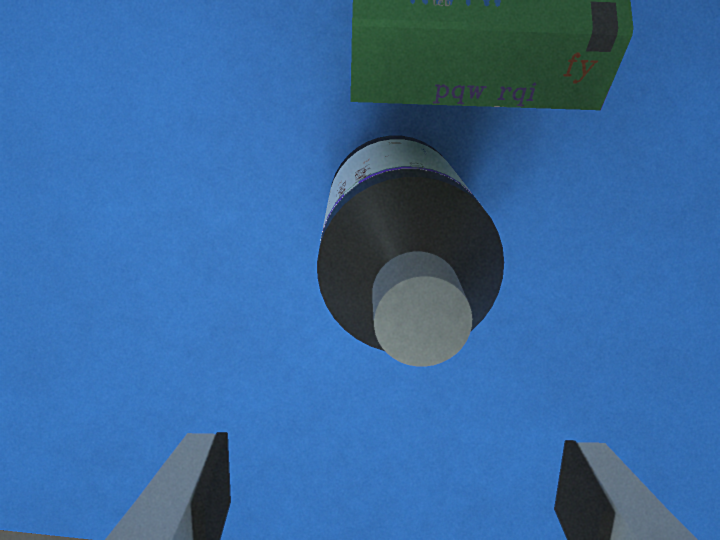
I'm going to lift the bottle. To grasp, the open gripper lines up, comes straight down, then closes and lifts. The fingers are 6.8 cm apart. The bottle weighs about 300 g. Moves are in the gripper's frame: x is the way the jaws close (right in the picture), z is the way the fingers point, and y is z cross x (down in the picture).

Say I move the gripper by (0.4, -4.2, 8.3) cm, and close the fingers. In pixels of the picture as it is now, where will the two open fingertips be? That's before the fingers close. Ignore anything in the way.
(288, 183) and (509, 190)

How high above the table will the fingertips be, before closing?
12.7 cm

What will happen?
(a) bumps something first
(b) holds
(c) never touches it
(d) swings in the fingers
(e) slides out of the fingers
c

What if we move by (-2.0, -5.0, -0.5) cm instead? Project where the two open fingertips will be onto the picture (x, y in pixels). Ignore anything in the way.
(98, 236) and (490, 246)

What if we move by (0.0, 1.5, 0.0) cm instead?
(232, 527) and (549, 534)

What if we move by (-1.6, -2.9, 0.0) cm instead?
(142, 335) and (497, 344)

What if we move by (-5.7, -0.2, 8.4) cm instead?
(103, 298) and (311, 303)

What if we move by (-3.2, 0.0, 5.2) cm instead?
(149, 350) and (390, 356)
